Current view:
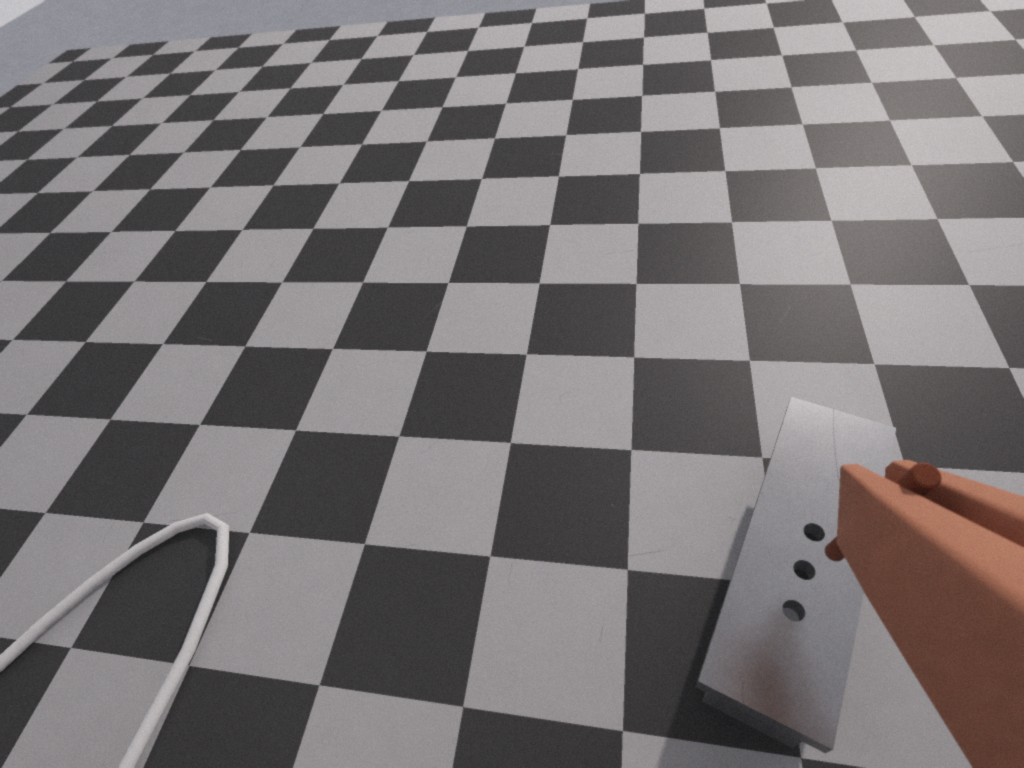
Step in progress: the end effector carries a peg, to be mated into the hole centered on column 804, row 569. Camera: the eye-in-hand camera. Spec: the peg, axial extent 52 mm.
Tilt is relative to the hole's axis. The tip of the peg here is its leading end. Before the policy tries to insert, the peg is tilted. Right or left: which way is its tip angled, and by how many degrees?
Right, 3 degrees
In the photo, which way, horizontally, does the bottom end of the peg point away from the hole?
Right
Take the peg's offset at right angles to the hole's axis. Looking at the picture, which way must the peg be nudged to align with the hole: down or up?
Up
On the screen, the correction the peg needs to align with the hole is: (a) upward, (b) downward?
(a) upward
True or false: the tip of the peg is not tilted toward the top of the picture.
False
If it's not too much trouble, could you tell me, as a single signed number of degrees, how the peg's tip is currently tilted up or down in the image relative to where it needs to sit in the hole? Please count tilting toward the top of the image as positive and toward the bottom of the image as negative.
+9°
